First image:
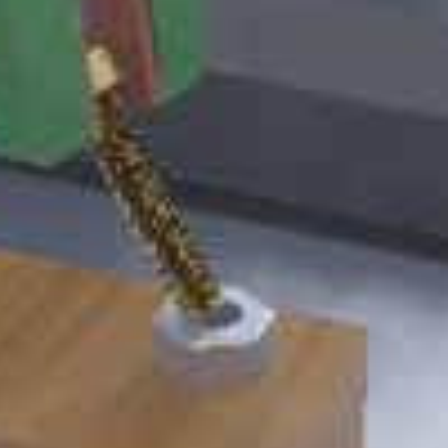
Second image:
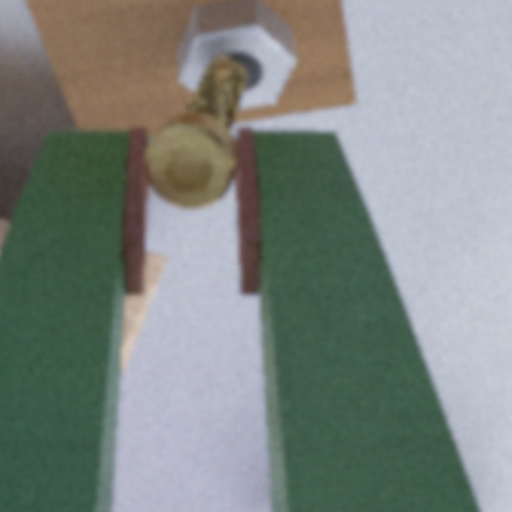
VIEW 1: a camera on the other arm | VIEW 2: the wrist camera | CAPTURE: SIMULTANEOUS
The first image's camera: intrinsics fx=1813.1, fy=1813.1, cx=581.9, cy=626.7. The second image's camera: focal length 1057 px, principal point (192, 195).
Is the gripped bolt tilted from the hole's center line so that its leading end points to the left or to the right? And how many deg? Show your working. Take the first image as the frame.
Leading end at (203, 307)
20 mm back along its center line: (108, 133)
If it were straight, that would be at (196, 127)
The difference has a component of 89.8 px to the left
At about 10.55 px/mm, that's 89.8 / 10.55 = 8.5 mm
Its rear end leans asin(8.5 / 20) = 25° that way, so its leading end points to the right
Answer: 25 degrees right
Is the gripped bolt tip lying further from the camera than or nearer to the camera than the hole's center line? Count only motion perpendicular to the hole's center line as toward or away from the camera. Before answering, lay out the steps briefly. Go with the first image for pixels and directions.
The first image: leading end at (203, 307), hole at (213, 313)
The second image: leading end at (225, 77), hole at (236, 72)
Let g be the gap along the axis, d the offset away from the first image's camera, and s the offset to the right in the first image
s ≈ -1.0 mm
In the first image it looks 0.6 mm out along the axis: 0.86 g + 0.51 d = 0.6
In the second image it looks -1.2 mm across the axis (right is positive): 0.85 d + 0.53 s = -1.2
Solving: g = 1.2 mm, d = -0.8 mm
Answer: Nearer
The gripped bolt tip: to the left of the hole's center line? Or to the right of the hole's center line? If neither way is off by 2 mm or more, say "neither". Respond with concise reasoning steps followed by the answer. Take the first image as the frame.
Leading end at (203, 307), hole at (213, 313)
Gap along the axis ≈ 1.2 mm
Pushed straight in, it lands at (204, 317)
Its miss has a component of 9.9 px to the left
Scale that way ≈ 9.76 px/mm
Offset = 9.9 / 9.76 = 1.0 mm
Answer: neither
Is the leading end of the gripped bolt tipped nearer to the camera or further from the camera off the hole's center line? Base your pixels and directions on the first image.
Nearer
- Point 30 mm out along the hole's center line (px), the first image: (204, 35)
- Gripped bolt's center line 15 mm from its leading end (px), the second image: (208, 120)
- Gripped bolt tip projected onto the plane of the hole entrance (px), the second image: (225, 70)
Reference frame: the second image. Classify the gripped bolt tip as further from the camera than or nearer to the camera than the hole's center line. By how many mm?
0.4 mm nearer
